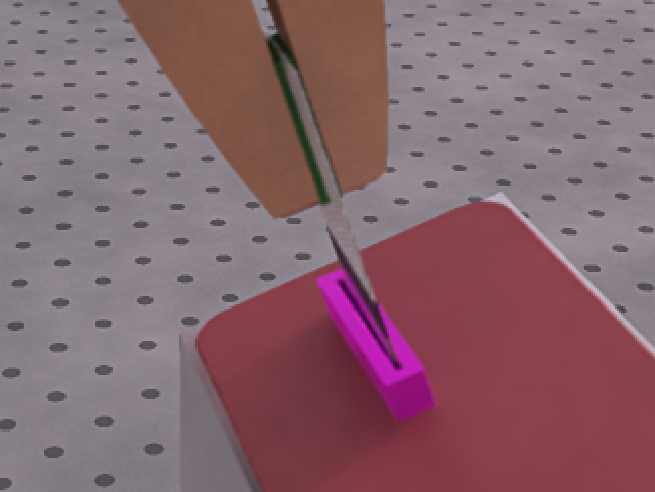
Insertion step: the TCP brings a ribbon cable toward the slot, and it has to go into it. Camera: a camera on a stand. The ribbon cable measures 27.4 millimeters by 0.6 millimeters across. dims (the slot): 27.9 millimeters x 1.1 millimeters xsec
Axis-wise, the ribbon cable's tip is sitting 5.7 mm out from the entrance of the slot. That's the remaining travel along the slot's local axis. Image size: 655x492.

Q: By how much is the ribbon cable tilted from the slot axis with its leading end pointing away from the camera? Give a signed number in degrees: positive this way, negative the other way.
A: -4.7

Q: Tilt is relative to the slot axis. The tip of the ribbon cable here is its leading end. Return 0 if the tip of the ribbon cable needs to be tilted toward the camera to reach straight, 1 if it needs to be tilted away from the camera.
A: 1

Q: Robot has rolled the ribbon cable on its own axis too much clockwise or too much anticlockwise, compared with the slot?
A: clockwise

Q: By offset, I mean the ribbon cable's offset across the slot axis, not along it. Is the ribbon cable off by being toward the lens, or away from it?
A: Toward the lens, 7.2 mm.

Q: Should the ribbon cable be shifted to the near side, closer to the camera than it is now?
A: No
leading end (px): [369, 317]
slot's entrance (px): [367, 321]
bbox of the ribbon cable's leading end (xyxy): [345, 279, 396, 359]
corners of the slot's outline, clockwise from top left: [335, 281], [342, 278], [402, 366], [395, 369]
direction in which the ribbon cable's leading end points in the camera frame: [0.34, 0.83, 0.44]
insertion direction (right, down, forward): [0.33, 0.79, 0.51]
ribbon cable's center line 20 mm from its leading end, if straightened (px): [332, 209]
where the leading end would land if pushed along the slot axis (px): [379, 346]
